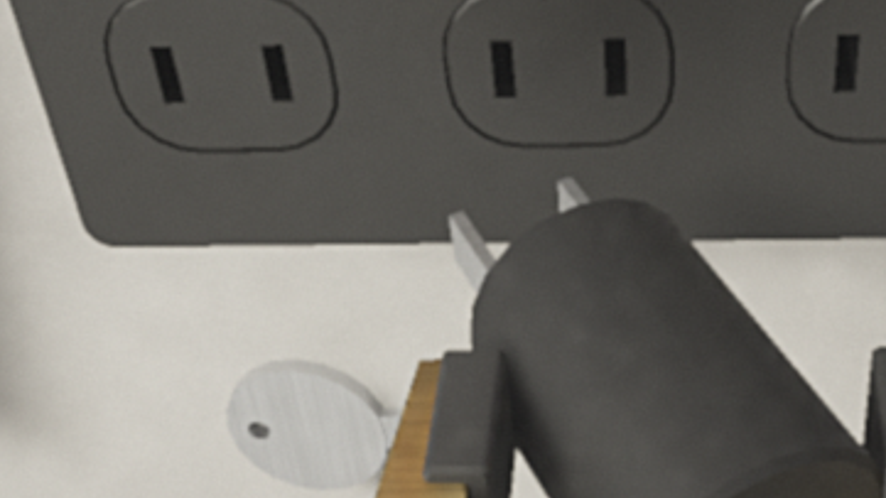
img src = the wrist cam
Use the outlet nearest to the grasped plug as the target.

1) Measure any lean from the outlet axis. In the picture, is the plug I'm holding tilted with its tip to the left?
Yes
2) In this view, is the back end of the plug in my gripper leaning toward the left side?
No
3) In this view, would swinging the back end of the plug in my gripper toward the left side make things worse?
No
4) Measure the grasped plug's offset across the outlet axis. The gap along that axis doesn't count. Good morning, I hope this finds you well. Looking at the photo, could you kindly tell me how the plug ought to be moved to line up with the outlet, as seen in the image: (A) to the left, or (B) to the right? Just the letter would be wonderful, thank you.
B
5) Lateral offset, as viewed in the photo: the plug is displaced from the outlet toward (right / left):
Left
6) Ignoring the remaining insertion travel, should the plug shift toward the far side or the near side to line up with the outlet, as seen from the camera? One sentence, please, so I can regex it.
It should shift toward the near side.
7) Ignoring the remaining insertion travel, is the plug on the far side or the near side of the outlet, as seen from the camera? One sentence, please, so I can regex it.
It is on the far side.
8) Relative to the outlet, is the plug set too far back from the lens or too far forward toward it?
Too far back from the lens, 9.0 mm.
